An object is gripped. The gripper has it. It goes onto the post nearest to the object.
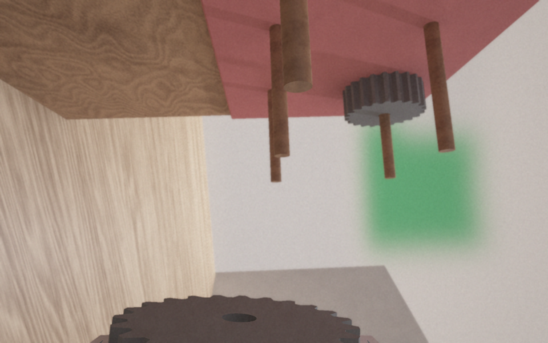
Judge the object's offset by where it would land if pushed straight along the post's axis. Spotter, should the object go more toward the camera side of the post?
Yes
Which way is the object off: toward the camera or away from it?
Away from the camera, 2 mm.
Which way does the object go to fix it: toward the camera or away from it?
Toward the camera, 2 mm.
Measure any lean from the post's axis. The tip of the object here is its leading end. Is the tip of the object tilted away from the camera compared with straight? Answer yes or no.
no
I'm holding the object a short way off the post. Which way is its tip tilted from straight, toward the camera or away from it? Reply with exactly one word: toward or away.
toward
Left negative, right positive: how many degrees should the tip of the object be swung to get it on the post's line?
-5.6°
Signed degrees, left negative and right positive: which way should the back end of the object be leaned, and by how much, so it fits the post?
+5.6°
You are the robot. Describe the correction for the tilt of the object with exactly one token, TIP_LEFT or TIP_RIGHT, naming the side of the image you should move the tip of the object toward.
TIP_LEFT
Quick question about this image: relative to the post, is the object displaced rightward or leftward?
It's displaced leftward.
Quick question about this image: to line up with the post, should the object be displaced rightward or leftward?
It should be displaced rightward.
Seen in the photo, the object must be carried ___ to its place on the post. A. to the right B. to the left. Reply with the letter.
A
